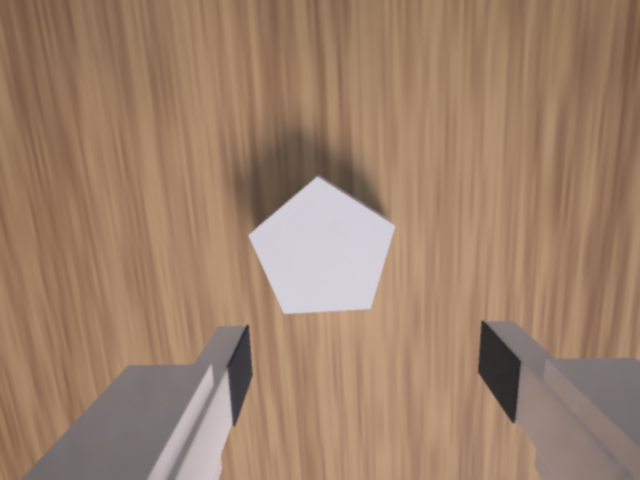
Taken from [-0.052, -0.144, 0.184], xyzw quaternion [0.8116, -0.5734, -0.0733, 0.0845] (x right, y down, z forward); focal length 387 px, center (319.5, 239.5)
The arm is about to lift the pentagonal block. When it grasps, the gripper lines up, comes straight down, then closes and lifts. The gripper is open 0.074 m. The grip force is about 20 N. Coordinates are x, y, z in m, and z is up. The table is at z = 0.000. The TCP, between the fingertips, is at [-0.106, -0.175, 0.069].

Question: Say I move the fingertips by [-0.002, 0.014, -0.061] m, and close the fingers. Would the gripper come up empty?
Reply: No.

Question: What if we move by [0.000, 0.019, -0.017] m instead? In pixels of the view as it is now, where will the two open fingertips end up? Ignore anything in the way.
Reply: [211, 310] and [413, 306]

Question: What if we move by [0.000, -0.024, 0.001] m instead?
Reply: [320, 374] and [548, 371]

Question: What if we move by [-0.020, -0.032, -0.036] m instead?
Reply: [323, 372] and [496, 369]

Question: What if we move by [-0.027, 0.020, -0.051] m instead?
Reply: [214, 332] and [372, 329]
